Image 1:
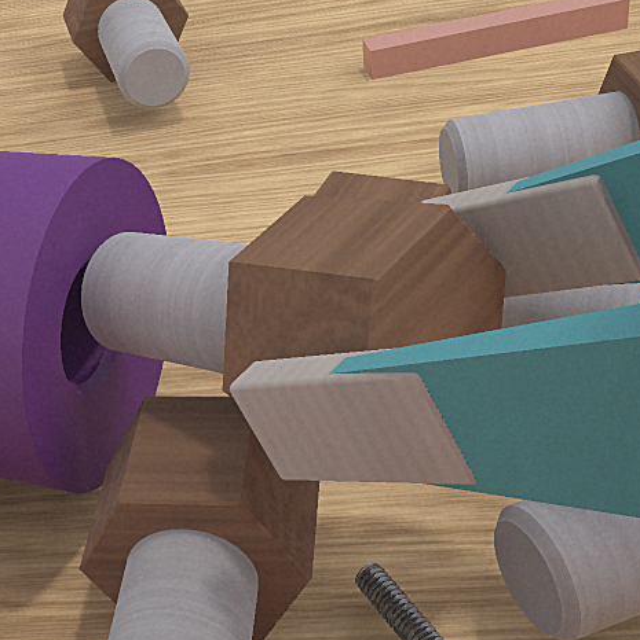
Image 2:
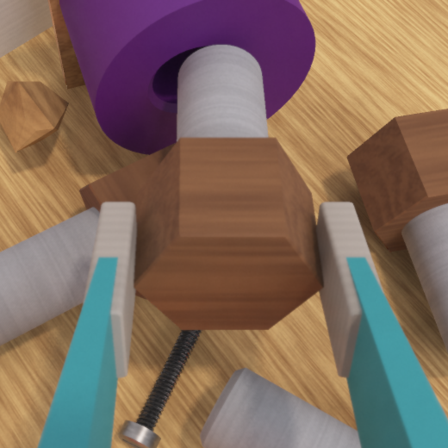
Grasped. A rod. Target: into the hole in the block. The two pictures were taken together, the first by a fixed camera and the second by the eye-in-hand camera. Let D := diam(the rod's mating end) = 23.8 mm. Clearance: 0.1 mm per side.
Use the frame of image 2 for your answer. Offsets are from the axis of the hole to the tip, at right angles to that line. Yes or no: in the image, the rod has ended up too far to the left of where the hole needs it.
No

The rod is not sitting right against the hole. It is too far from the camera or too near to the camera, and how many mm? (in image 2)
Too near to the camera, by 3 mm.

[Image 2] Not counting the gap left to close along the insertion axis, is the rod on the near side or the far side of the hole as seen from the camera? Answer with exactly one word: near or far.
near

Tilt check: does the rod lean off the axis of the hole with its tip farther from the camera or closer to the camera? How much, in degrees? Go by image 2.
17 degrees farther

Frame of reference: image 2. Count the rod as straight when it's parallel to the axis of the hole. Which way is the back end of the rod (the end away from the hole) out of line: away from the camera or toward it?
Toward it

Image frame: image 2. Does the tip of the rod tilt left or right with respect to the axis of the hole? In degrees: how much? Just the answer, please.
14 degrees right

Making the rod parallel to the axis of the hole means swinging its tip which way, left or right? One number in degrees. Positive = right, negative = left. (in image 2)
-14
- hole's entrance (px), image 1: (93, 325)
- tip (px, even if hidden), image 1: (119, 290)
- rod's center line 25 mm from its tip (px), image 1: (212, 305)
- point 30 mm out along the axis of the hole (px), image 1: (236, 343)
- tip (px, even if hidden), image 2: (219, 75)
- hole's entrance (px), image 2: (193, 81)
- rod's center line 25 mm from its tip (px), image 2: (222, 136)
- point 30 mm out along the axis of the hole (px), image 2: (228, 164)
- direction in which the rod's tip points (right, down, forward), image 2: [0.00, -0.79, 0.61]
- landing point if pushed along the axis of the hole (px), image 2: (215, 65)
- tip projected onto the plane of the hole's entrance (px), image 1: (102, 288)

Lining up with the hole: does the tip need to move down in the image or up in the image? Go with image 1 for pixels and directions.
down

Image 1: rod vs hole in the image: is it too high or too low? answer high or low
high

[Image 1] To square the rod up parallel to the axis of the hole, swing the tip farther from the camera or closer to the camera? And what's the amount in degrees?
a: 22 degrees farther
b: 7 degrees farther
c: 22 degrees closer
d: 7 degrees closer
c

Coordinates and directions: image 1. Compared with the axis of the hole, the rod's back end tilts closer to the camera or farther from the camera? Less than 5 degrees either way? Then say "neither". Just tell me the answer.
closer
